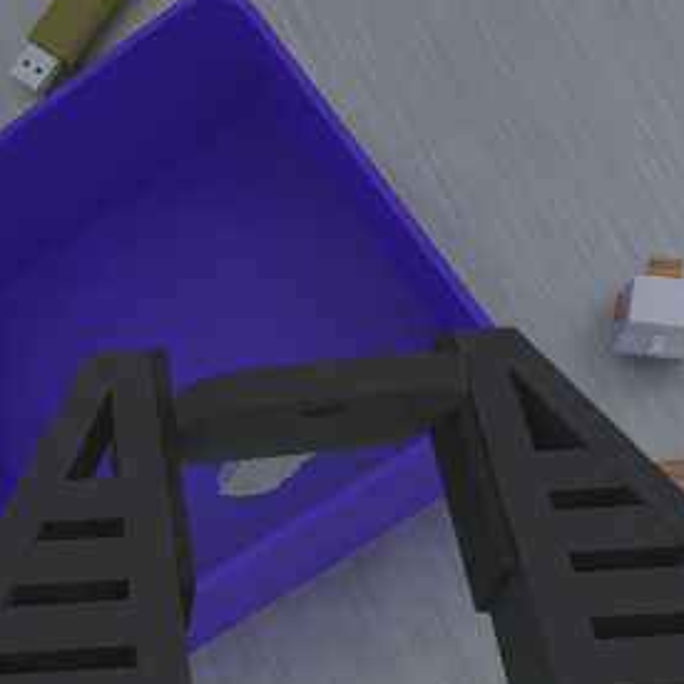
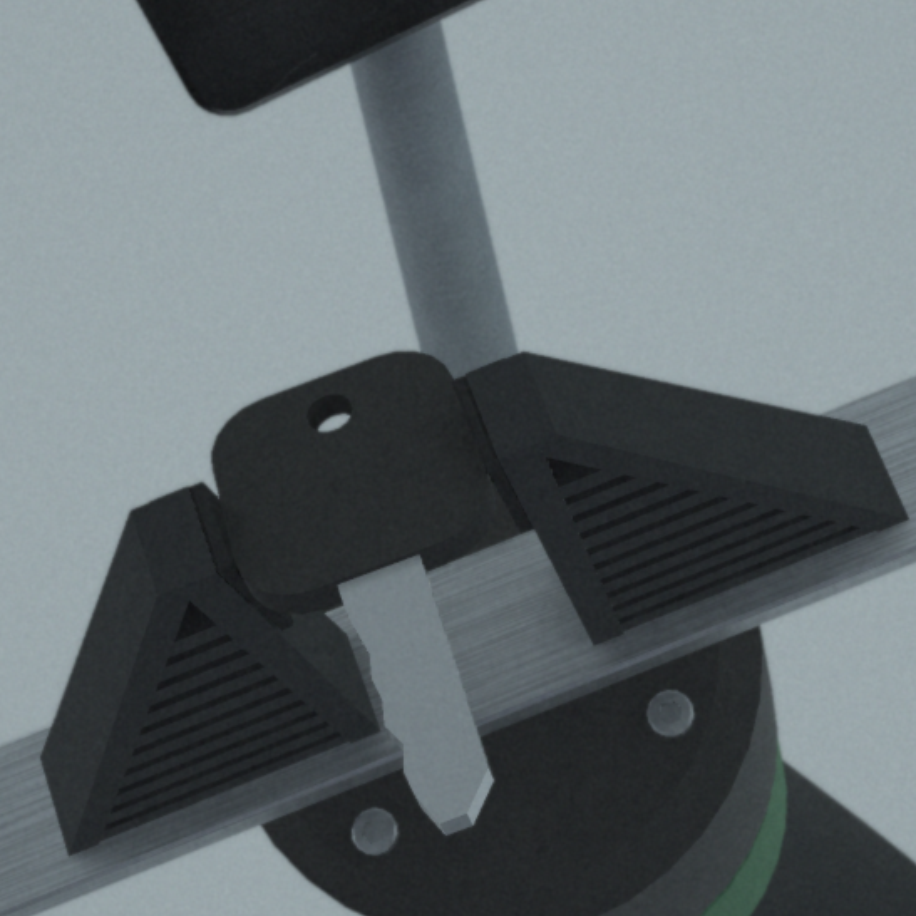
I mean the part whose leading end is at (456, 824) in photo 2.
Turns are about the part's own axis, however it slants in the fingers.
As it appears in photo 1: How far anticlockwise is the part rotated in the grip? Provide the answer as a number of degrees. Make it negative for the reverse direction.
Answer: 2
